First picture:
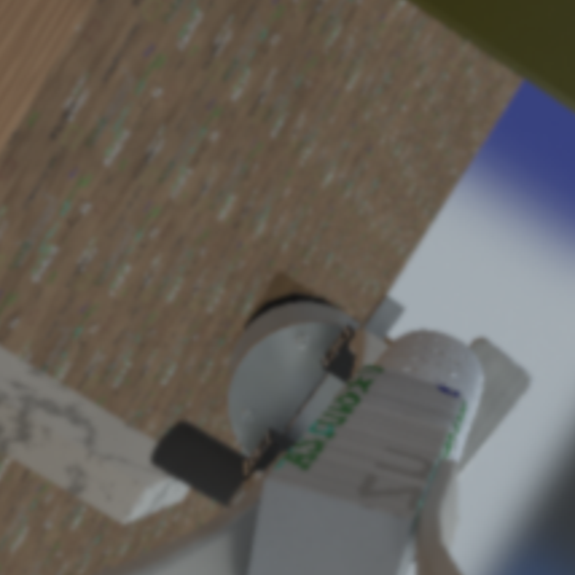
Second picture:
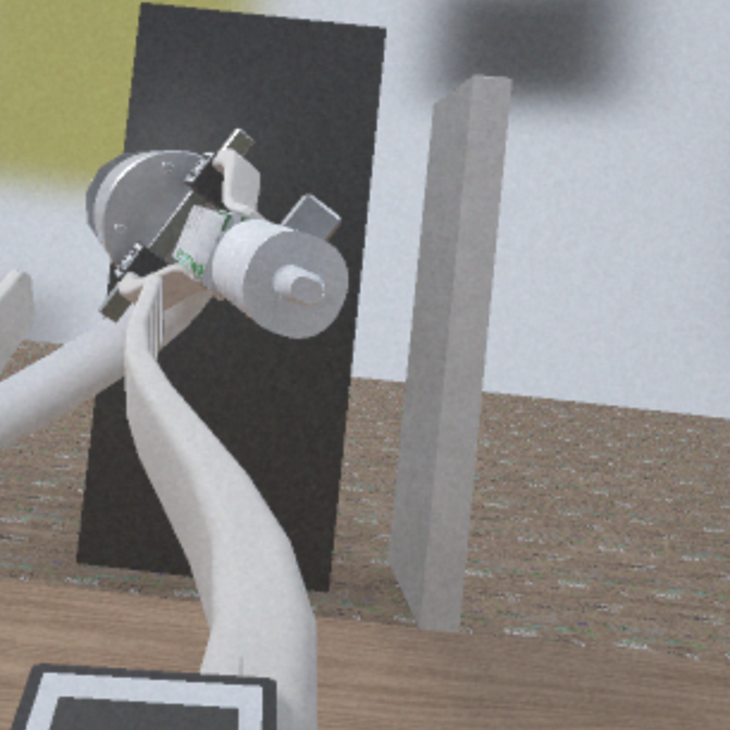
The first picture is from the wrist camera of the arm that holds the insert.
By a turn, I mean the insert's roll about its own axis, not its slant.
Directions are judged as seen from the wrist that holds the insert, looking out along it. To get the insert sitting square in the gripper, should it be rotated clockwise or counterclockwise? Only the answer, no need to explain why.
counterclockwise
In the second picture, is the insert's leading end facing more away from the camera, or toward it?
toward
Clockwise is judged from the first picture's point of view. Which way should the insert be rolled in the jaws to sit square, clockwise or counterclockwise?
counterclockwise
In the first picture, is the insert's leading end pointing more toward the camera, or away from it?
away
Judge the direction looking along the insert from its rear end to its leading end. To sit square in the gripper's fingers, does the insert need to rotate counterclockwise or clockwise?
counterclockwise
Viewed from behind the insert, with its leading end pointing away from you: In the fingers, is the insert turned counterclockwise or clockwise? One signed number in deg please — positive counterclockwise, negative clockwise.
-15.2
